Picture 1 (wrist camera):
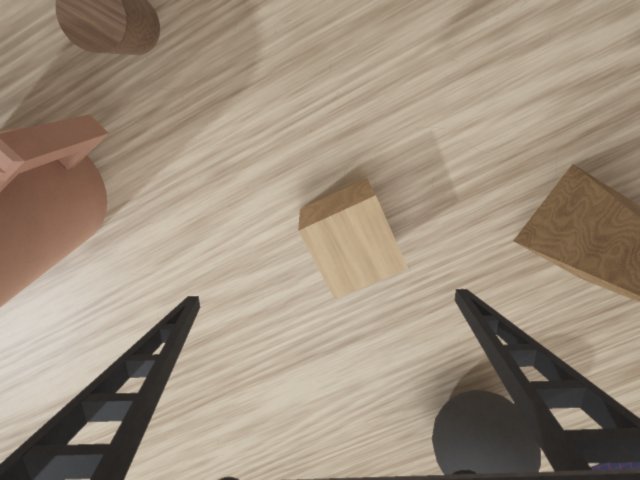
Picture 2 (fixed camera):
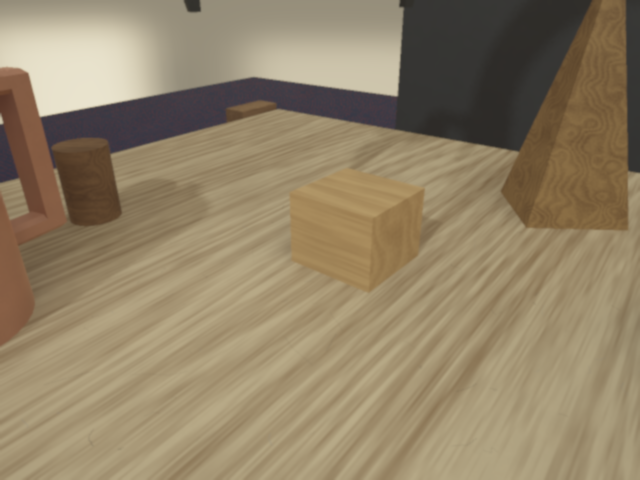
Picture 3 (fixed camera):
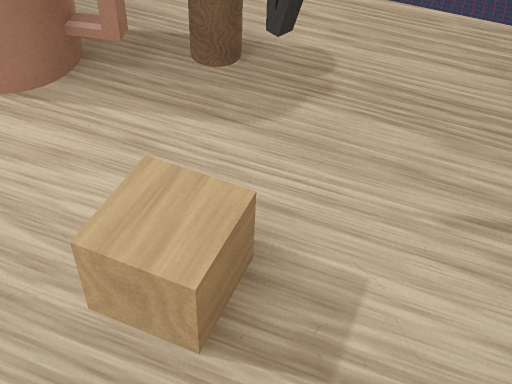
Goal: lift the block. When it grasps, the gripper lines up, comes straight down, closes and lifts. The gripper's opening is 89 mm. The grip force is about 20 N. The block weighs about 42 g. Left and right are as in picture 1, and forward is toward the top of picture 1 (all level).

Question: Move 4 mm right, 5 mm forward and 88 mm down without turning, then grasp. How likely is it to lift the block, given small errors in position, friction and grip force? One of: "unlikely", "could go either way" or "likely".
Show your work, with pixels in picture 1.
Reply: Open fingertips: [246, 209] and [412, 205]
Their height above the table: 23 mm
Way in: clear.
The fingers overlap it by 13 mm from their tips.
They meet a corner or a slope.
That's too steep for friction to hold.
Answer: unlikely
